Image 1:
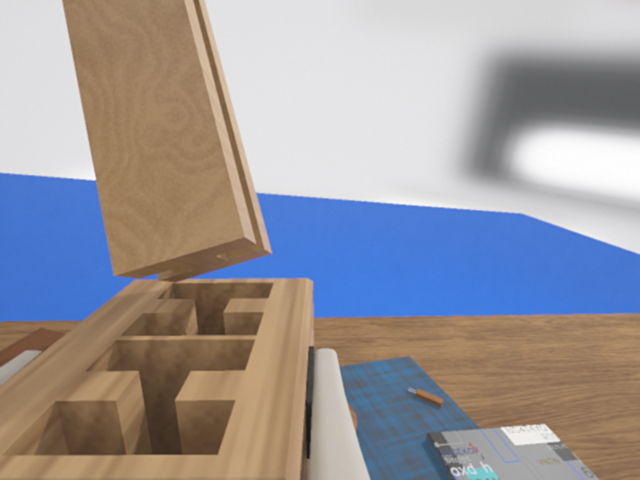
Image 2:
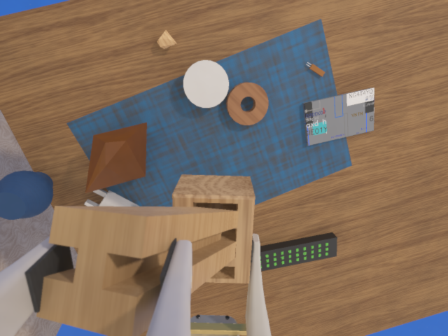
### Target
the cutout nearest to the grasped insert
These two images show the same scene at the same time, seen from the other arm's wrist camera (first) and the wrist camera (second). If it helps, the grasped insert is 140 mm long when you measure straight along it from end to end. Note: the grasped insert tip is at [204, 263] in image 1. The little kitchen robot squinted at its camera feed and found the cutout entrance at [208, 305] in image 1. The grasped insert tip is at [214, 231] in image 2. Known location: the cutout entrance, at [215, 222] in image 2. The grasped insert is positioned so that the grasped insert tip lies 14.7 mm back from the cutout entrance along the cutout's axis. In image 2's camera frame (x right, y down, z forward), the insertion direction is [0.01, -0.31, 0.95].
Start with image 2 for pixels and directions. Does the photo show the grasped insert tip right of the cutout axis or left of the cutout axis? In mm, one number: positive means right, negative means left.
0.2
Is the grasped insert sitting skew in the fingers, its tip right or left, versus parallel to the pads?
Right
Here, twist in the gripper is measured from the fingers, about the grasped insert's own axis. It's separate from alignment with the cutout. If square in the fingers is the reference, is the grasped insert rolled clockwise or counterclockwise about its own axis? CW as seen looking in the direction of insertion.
Clockwise
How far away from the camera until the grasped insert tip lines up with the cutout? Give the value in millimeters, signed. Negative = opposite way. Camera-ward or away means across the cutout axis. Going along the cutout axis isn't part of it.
0.2
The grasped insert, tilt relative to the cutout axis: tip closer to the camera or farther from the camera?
Farther
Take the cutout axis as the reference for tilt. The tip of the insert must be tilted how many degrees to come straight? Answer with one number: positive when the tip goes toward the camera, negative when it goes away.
+25.4°
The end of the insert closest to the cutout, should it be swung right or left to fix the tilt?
It should be swung left.
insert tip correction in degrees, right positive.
-16.9
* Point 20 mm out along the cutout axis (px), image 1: [202, 247]
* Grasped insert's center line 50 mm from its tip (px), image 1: [172, 124]
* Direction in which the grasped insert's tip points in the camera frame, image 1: [0.28, 0.95, -0.17]
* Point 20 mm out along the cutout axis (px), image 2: [214, 235]
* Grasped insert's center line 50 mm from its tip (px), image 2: [192, 238]
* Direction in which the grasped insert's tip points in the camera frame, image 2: [0.26, 0.14, 0.95]
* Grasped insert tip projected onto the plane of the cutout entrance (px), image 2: [215, 222]
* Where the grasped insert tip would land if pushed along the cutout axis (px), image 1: [209, 304]
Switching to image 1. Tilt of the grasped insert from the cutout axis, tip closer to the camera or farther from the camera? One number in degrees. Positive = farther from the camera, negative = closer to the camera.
-29.5
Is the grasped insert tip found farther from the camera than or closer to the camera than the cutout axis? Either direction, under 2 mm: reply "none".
none
